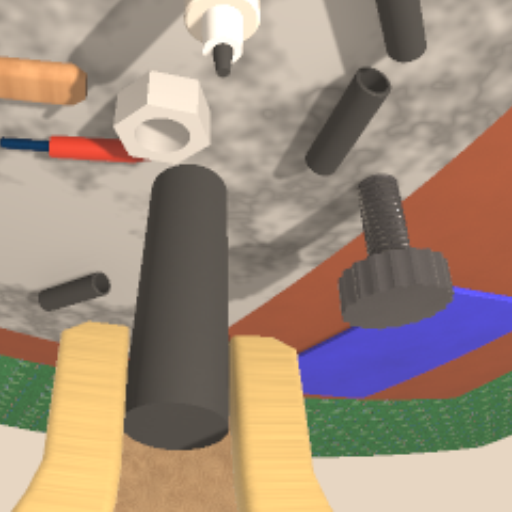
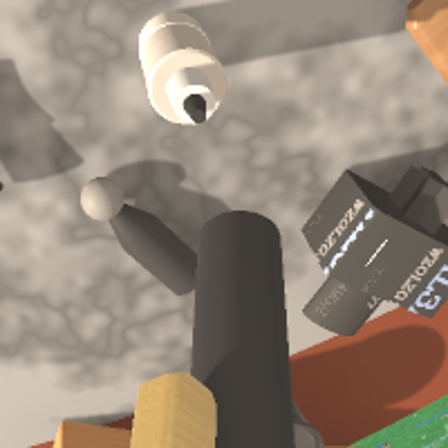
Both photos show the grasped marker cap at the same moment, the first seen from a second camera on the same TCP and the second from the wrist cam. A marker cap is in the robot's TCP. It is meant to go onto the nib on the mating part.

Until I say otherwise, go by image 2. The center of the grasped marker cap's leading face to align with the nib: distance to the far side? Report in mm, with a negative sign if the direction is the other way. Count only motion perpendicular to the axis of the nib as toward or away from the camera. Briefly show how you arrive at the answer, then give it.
Image 2: leading end at (239, 239), nib at (199, 116)
Image 1: leading end at (189, 192), nib at (223, 72)
Let g be the gap along the axis, d the offset away from image 2's camera, and s the offset to the right in image 2
s ≈ -0.8 mm
In image 2 it looks 18.3 mm out along the axis: 0.4 g + 0.91 d + 0.01 s = 18.3
In image 1 it looks 18.5 mm out along the axis: 0.72 g - 0.36 d + 0.6 s = 18.5
Solving: g = 29.9 mm, d = 7.0 mm
=> -7.0
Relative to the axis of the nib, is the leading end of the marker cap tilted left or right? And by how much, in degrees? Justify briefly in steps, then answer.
Leading end at (239, 239)
30 mm back along its center line: (240, 425)
If it were straight, that would be at (296, 388)
The difference has a component of 67.3 px left
At about 9.28 px/mm, that's 67.3 / 9.28 = 7.3 mm
Its tail end leans asin(7.3 / 30) = 14° that way, so its leading end points right
=> right, 14°
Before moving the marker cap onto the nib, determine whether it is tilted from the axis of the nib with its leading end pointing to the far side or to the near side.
near side
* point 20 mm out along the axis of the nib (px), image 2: (218, 167)
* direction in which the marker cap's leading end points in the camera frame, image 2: [0.00, -0.51, 0.86]
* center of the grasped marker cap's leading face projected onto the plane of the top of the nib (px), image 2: (207, 150)
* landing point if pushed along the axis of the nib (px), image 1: (193, 57)
